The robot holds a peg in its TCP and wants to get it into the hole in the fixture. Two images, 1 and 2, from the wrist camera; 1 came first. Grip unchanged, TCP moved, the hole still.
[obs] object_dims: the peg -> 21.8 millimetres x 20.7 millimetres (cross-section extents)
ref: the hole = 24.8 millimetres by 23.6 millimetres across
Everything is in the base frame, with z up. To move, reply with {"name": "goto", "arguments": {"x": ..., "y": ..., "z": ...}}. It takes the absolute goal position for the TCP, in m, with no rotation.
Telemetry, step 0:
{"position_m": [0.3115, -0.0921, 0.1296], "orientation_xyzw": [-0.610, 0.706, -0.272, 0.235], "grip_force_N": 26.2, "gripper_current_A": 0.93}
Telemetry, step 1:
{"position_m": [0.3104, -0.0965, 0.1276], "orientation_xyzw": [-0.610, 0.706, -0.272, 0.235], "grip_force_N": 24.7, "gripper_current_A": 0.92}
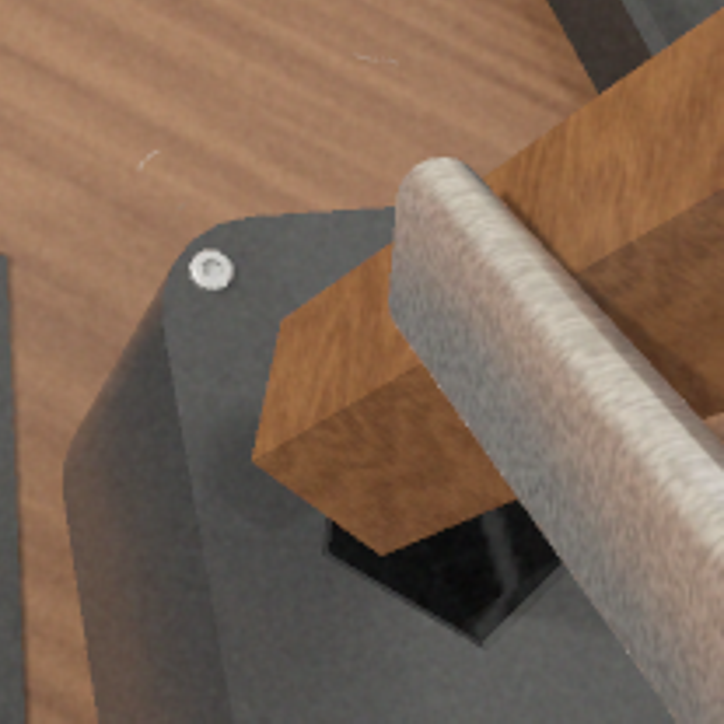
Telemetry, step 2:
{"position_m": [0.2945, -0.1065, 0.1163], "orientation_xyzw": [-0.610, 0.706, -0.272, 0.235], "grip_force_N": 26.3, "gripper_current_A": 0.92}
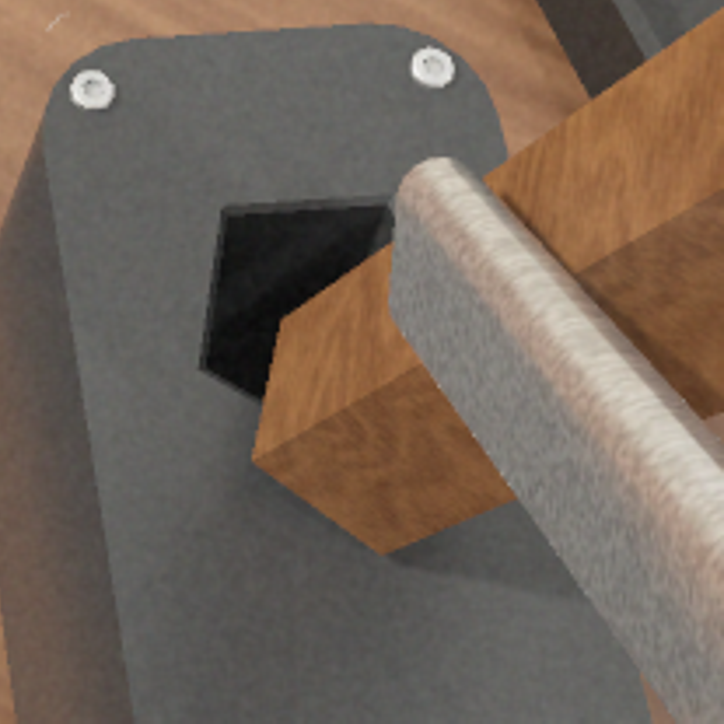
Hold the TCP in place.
{"name": "goto", "arguments": {"x": 0.2945, "y": -0.1065, "z": 0.1163}}
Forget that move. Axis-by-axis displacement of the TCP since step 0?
[-0.0170, -0.0144, -0.0133]
